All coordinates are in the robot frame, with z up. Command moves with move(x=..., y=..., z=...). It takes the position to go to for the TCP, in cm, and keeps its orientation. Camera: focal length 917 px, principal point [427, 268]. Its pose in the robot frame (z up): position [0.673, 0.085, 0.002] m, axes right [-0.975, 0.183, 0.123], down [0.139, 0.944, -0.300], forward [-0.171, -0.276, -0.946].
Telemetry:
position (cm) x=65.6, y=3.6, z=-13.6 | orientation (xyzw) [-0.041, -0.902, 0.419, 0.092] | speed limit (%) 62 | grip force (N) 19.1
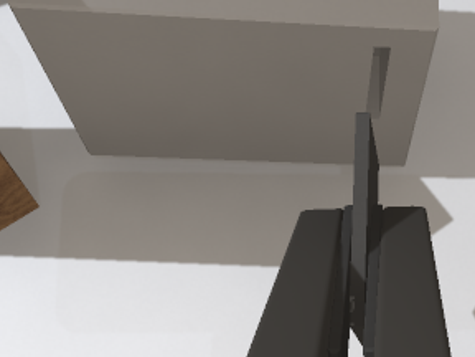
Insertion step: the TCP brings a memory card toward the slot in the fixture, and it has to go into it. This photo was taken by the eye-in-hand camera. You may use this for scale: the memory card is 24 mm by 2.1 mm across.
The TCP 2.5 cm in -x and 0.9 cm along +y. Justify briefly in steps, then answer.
Now at x=65.6, y=3.6, z=-13.6
Move by x=-2.5, y=0.9, z=0.0
x: 65.6 - 2.5 = 63.1
y: 3.6 + 0.9 = 4.5
z: -13.6 + 0.0 = -13.6
Answer: move(x=63.1, y=4.5, z=-13.6)
